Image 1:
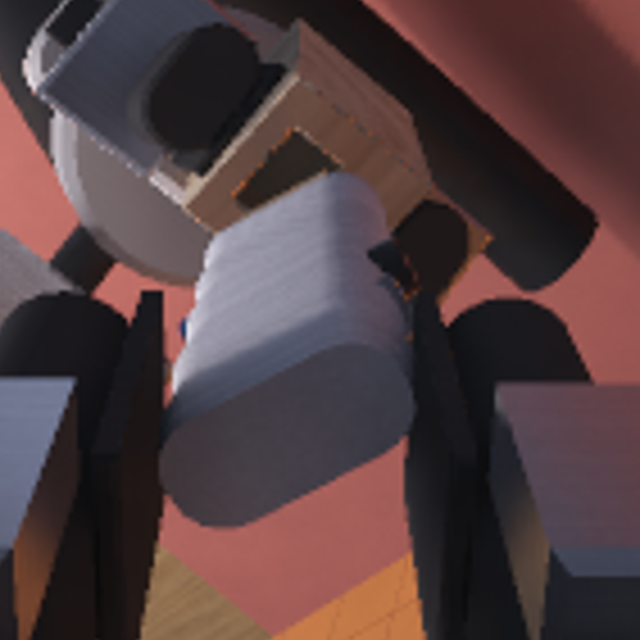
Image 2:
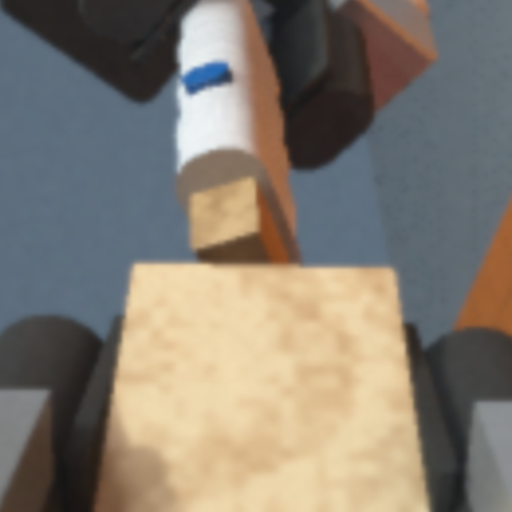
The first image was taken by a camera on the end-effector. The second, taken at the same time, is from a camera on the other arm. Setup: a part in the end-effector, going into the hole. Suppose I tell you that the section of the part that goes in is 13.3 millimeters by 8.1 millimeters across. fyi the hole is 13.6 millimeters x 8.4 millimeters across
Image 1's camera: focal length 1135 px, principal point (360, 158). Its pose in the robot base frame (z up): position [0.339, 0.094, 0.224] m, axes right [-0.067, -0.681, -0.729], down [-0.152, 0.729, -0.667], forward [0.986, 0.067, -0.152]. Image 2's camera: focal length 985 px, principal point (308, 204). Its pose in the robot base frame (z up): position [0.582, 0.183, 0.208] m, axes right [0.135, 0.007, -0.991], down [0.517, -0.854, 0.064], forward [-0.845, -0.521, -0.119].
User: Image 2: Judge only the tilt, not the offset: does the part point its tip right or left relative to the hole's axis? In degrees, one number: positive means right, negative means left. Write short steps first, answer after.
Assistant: Tip at (243, 280)
50 mm back along its center line: (231, 73)
If it were straight, that would be at (250, 59)
The difference has a component of 18.5 px left
At about 6.41 px/mm, that's 18.5 / 6.41 = 2.9 mm
Its tail end leans asin(2.9 / 50) = 3° that way, so its tip points right
Answer: +3

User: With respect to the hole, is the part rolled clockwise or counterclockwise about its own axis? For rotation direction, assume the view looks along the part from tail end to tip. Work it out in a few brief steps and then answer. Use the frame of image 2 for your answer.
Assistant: Across its tip, its midline runs from (212, 289) to (275, 271)
Matched to the hole, that would run from (210, 281) to (276, 280)
So it's rolled about 20° clockwise
Answer: clockwise

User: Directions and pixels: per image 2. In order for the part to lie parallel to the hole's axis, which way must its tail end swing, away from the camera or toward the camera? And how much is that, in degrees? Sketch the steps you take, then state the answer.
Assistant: Tip at (243, 280)
50 mm back along its center line: (231, 73)
If it were straight, that would be at (250, 59)
The difference has a component of 14.9 px away from the camera
At about 5.52 px/mm, that's 14.9 / 5.52 = 2.7 mm
Its tail end leans asin(2.7 / 50) = 3° that way, so its tip points toward the camera
Answer: 3° toward

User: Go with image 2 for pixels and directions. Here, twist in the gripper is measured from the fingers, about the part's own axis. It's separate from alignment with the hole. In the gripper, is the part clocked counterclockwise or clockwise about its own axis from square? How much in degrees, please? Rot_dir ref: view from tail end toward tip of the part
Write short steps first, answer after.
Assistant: Across its tip, its midline runs from (212, 289) to (275, 271)
Square in the fingers, that would run from (222, 300) to (265, 260)
So it's rolled about 31° counterclockwise
Answer: 31° counterclockwise

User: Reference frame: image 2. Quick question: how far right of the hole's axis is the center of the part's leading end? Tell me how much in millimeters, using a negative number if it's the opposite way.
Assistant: +1.8
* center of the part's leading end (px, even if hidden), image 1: (296, 218)
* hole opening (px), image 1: (286, 182)
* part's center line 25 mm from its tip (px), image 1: (293, 282)
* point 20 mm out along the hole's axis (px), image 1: (284, 235)
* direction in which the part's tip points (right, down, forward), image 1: [-0.04, -0.24, 0.97]
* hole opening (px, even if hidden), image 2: (225, 351)
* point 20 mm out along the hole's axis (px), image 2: (230, 230)
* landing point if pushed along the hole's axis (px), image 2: (241, 352)
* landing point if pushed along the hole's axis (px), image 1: (296, 189)
